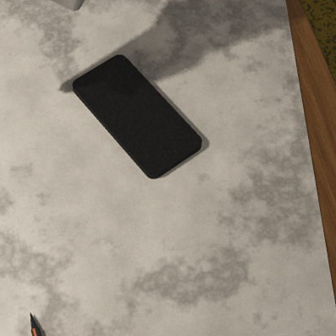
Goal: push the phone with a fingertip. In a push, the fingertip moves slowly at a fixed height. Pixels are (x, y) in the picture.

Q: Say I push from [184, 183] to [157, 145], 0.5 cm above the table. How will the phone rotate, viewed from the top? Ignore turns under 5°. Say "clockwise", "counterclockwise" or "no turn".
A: no turn
